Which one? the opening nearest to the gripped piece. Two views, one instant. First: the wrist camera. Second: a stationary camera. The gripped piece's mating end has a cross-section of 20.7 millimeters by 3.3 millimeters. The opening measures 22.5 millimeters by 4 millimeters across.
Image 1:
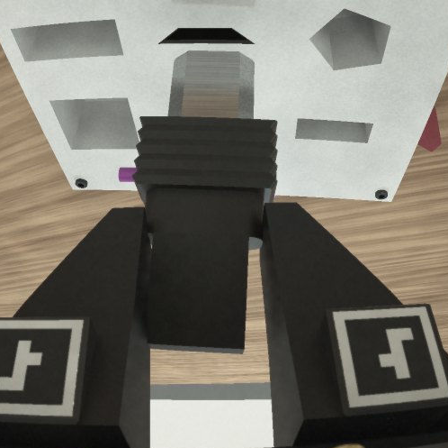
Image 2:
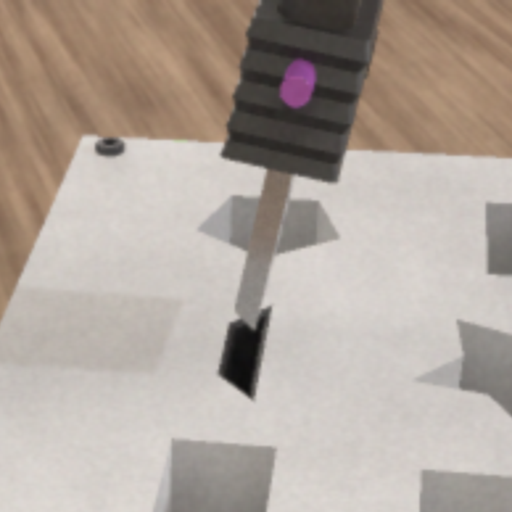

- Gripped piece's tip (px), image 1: (214,54)
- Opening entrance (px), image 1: (205,35)
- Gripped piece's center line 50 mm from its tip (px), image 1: (202,240)
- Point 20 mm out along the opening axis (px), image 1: (198,87)
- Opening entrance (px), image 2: (243,349)
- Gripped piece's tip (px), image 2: (252,292)
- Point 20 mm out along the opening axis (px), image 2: (250,210)
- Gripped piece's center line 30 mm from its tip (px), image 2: (304,73)
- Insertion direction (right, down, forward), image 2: [0.02, 0.78, 0.63]
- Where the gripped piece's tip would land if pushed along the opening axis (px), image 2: (249,340)
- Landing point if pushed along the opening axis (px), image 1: (215,37)
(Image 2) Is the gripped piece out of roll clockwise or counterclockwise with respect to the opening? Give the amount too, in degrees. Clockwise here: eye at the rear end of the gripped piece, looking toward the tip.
Clockwise, 2 degrees
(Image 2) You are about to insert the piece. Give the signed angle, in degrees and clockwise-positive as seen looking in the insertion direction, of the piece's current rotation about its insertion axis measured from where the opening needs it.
+2°
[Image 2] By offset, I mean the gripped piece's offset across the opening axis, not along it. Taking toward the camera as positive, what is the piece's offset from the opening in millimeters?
-2.7 mm
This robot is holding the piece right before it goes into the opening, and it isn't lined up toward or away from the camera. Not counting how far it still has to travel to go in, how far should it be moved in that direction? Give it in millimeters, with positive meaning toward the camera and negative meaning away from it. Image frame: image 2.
+2.7 mm
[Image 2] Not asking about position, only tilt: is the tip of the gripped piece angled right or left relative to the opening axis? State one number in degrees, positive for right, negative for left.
-9
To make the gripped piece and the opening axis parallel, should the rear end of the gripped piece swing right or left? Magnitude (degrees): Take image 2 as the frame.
Left, 9 degrees
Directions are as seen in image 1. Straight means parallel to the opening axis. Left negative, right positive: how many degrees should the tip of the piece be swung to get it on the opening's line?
2°
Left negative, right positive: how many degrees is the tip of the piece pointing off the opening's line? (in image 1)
-2°
